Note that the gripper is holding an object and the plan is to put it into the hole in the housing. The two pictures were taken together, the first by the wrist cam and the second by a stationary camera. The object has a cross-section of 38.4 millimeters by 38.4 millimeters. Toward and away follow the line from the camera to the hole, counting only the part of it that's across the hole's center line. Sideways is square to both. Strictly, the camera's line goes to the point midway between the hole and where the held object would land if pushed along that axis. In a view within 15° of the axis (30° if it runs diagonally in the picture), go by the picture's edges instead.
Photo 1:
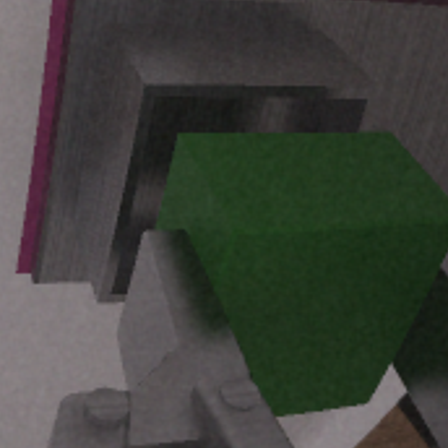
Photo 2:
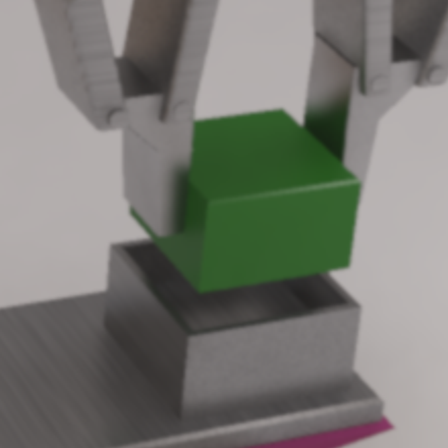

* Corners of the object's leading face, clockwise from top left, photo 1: [179, 134], [385, 133], [316, 309], [130, 322]
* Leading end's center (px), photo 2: [237, 242]
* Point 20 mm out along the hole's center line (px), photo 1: [285, 278]
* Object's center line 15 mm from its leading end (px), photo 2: [243, 184]
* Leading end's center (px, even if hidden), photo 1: [258, 232]
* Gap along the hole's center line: 8.7 mm
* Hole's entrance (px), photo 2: [233, 274]
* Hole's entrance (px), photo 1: [240, 201]
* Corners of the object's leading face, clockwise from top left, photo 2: [131, 216], [272, 195], [346, 268], [199, 293]
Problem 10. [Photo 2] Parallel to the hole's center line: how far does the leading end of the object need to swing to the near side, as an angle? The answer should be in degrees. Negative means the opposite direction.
0
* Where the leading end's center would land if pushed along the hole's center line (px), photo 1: [239, 201]
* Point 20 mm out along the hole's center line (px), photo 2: [241, 199]
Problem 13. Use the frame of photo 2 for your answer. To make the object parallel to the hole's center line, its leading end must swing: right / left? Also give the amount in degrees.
0 deg
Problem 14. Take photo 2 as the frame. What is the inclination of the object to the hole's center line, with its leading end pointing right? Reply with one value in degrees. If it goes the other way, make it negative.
0
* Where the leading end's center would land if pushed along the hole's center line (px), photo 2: [234, 274]
